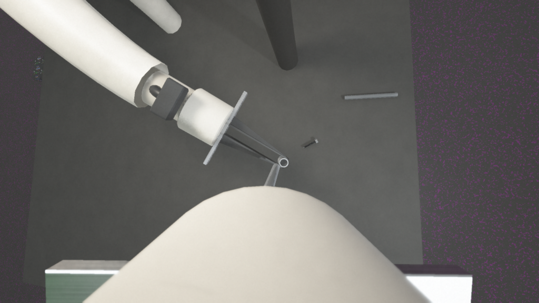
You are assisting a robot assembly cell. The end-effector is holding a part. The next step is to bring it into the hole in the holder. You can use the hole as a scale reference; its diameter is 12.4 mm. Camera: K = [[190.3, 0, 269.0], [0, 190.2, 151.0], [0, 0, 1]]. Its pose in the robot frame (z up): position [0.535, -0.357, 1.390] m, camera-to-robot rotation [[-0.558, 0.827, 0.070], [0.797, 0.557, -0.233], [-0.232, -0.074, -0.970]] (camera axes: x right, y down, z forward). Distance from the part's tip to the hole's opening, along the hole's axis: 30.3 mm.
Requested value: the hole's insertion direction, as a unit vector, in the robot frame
[0.00, -0.26, -0.97]
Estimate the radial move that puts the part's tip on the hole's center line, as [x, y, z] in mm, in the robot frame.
[-9.0, 9.2, -2.5]
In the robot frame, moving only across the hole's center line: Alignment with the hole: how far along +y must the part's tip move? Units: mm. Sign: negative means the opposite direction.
+9
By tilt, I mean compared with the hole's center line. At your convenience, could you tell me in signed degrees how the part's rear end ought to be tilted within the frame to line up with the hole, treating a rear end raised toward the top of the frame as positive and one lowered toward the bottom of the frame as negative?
+5°
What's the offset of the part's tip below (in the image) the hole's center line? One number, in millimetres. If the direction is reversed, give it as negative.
+2
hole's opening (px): (283, 162)
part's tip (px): (276, 166)
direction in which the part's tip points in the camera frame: [0.12, -0.16, 0.98]
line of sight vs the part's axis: 15°
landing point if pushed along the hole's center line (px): (275, 164)
